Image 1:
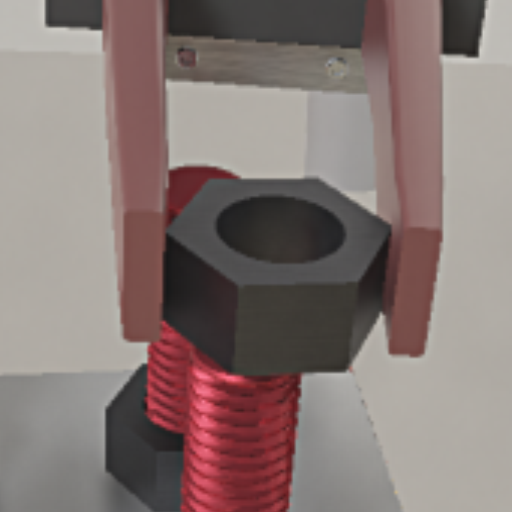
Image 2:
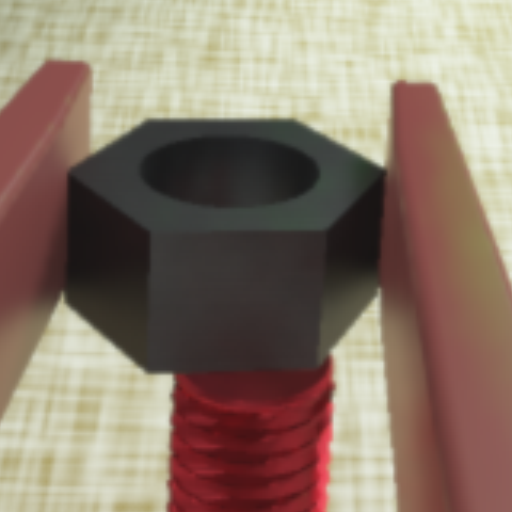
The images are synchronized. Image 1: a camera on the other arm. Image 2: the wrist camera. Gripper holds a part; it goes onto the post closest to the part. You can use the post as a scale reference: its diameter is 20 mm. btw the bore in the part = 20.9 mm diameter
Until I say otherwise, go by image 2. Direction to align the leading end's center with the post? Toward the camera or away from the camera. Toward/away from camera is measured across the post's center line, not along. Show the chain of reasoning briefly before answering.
Image 2: leading end at (224, 301), post at (255, 358)
Image 1: leading end at (273, 318), post at (246, 347)
Let g be the gap along the axis, d the offset away from image 2's camera, and s the offset to the right in image 2
s ≈ -4.0 mm
In image 2 it looks 6.4 mm out along the axis: 0.85 g + 0.52 d + 0.01 s = 6.4
In image 1 it looks 5.1 mm out along the axis: 0.83 g - 0.55 d - 0.06 s = 5.1
Solving: g = 6.8 mm, d = 1.4 mm
=> toward
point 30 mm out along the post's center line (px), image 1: (257, 187)
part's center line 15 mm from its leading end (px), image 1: (279, 239)
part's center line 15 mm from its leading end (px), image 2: (229, 185)
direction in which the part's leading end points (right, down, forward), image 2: [-0.08, 0.96, 0.26]
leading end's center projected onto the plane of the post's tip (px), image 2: (222, 351)
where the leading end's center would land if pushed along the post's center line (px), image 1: (270, 352)
